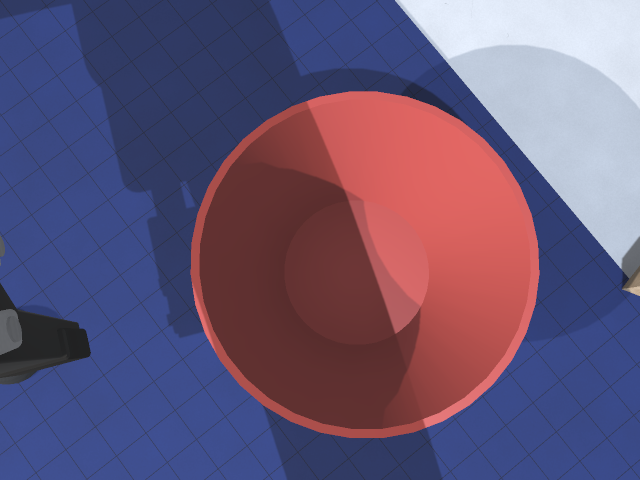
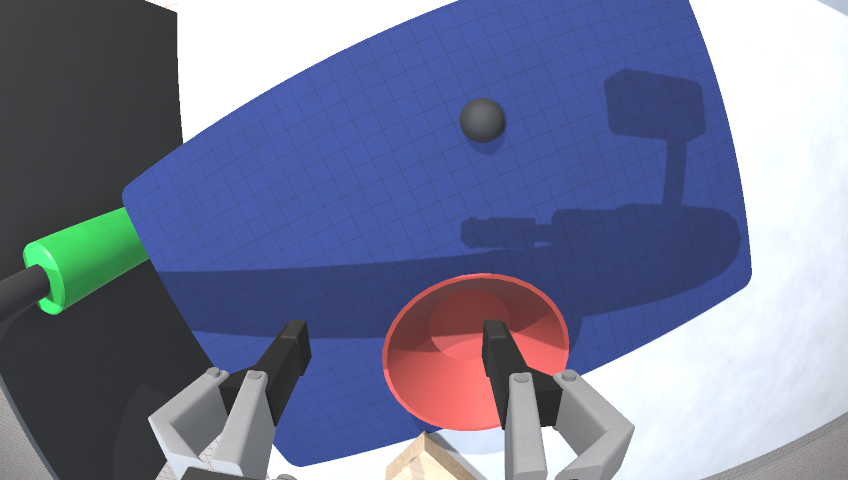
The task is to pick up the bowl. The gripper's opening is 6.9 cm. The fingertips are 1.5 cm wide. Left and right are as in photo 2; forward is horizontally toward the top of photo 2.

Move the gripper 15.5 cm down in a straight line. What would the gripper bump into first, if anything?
Nothing
